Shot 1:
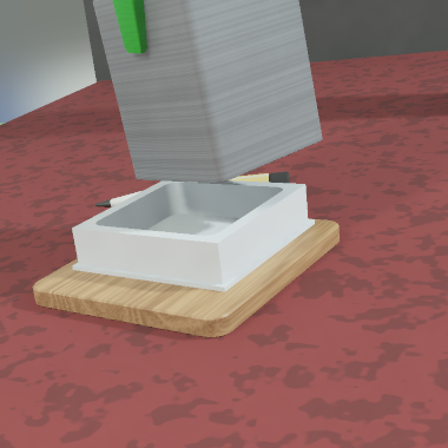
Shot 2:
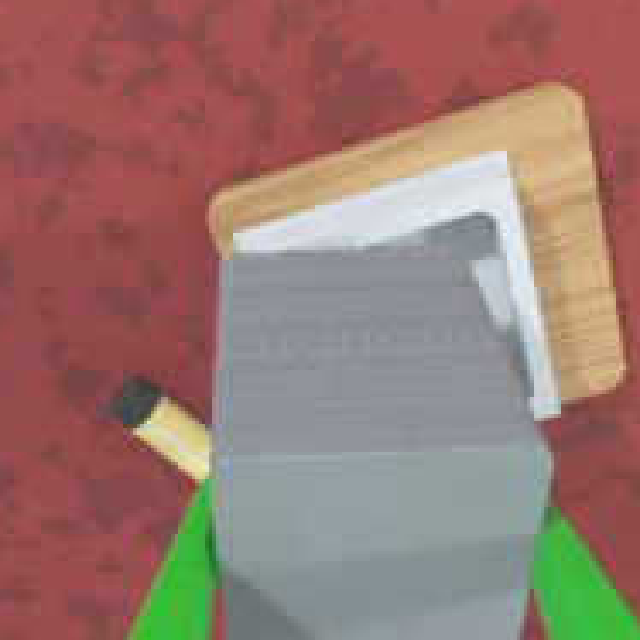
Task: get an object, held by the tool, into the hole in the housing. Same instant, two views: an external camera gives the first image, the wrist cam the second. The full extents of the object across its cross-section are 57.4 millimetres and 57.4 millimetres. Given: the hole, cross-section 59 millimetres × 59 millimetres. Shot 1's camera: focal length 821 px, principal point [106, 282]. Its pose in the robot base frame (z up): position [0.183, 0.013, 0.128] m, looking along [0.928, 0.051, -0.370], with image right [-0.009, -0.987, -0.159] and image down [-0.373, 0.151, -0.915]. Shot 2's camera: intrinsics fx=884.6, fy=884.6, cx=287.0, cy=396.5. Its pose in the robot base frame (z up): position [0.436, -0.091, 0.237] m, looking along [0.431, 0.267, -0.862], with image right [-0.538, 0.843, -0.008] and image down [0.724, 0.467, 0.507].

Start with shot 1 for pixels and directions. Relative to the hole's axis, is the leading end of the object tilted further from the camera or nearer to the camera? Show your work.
If it were straight, the object would be seen about 75° from end-on
It's seen about 78° from end-on
Its rear end leans 78 - 75 = 3° further from the camera, so its leading end points nearer to the camera
Answer: nearer
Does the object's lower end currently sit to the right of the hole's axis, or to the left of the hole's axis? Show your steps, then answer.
Leading end at [226, 159], hole at [189, 206]
Gap along the axis ≈ 15.4 mm
Pushed straight in, it lands at [230, 195]
Its miss has a component of 42.2 px to the right
Scale that way ≈ 2.42 px/mm
Offset = 42.2 / 2.42 = 17.4 mm
Answer: right
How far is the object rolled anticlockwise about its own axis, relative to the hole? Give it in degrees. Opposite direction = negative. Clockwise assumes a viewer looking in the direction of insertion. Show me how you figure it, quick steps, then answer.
Across its leading end, its midline runs from [173, 181] to [276, 139]
Matched to the hole, that would run from [189, 181] to [260, 140]
So it's rolled about 17° clockwise
Answer: -17
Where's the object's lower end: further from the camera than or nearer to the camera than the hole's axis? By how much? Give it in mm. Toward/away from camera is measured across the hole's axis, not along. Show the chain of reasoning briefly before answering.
Shot 1: leading end at [226, 159], hole at [189, 206]
Shot 2: leading end at [342, 351], hole at [407, 342]
Let g be the gap along the axis, d the offset away from shot 1's camera, and s the offset to the right in shot 1
s ≈ 17.4 mm
In shot 1 it looks 16.7 mm out along the axis: 0.95 g + 0.3 d - 0.01 s = 16.7
In shot 2 it looks -16.1 mm across the axis (right is positive): -0.81 d - 0.59 s = -16.1
Solving: g = 15.5 mm, d = 7.2 mm
Answer: further, 7.2 mm
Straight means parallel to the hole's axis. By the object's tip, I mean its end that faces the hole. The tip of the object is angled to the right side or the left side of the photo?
It is angled to the right side.
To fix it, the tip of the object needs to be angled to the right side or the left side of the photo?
It needs to be angled to the left side.
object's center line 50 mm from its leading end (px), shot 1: [201, 37]
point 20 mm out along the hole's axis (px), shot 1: [183, 159]
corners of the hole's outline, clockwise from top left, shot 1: [90, 224], [170, 181], [287, 187], [212, 236]
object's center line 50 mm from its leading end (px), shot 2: [363, 487]
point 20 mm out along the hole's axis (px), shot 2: [416, 378]
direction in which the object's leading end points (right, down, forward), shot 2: [-0.03, -0.59, 0.81]
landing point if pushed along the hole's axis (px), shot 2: [339, 324]
